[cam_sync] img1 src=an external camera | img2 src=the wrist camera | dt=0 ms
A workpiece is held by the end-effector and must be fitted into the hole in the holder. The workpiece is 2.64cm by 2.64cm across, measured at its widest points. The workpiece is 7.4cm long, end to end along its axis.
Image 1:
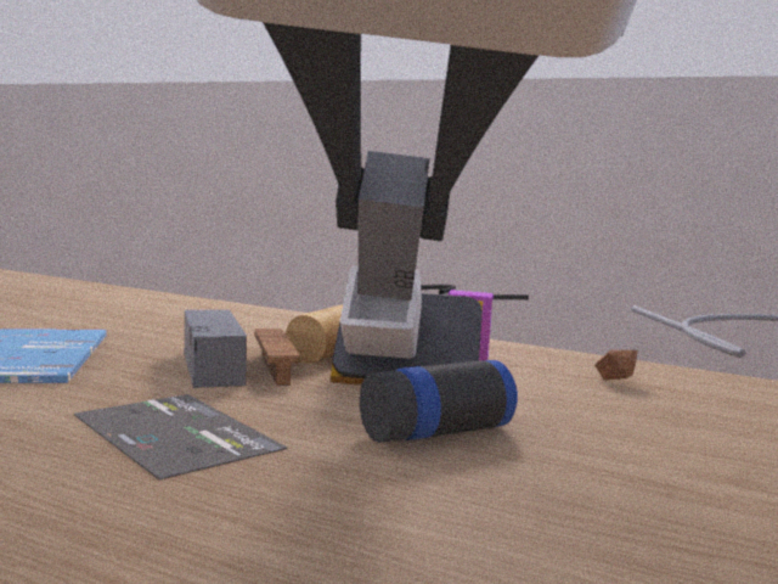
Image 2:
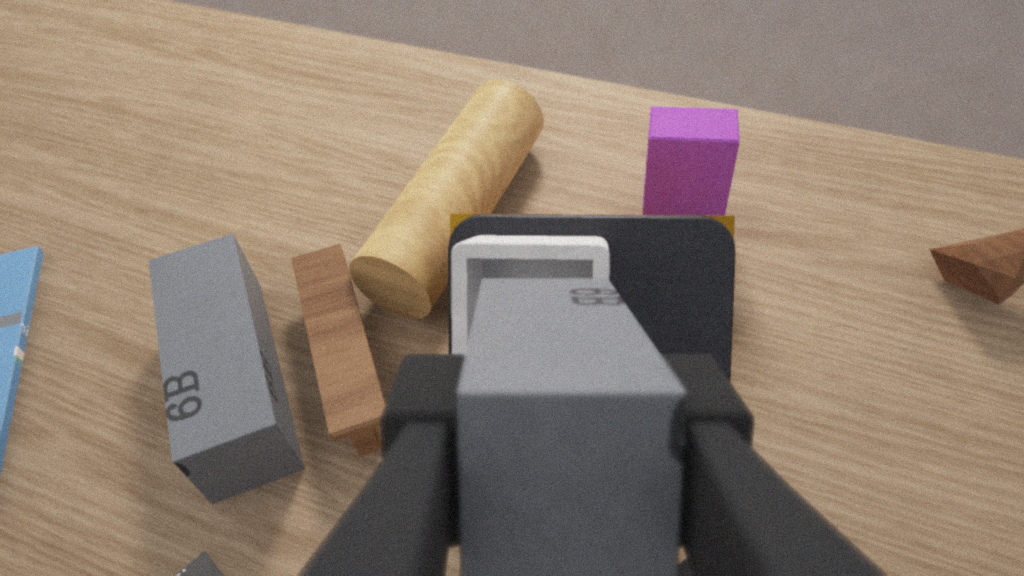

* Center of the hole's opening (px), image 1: [380, 296]
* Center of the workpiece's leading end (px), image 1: [387, 275]
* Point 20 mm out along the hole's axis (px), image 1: [378, 273]
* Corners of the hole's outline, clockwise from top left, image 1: [356, 271], [412, 275], [406, 322], [347, 318]
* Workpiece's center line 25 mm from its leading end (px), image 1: [390, 246]
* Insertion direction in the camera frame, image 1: [0.06, 0.59, 0.81]
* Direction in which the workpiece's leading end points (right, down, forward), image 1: [-0.04, 0.52, 0.85]
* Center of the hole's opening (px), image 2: [529, 321]
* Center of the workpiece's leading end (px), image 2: [544, 339]
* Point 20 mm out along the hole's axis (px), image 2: [520, 337]
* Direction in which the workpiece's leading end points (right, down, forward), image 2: [0.00, -0.19, 0.98]
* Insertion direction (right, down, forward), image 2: [0.11, -0.12, 0.99]
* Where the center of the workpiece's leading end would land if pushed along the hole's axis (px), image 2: [549, 323]
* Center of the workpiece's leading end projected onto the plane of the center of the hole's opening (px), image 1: [390, 297]
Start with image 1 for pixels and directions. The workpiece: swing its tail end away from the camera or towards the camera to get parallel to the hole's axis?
Away
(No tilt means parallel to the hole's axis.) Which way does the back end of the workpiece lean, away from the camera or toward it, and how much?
Toward the camera, 5 degrees.
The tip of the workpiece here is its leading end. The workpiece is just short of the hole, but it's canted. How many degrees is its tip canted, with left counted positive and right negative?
+5°
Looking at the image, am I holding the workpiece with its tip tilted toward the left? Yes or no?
Yes
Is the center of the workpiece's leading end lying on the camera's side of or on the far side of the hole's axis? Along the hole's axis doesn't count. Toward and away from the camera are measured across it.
Camera's side
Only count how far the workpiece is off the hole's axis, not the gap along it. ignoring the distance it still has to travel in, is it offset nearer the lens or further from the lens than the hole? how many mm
nearer the lens, 1.5 mm
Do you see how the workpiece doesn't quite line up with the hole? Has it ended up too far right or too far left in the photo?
It's ended up too far right.
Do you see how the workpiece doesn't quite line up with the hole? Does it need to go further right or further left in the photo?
It needs to go further left.
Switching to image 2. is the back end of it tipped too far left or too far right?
right
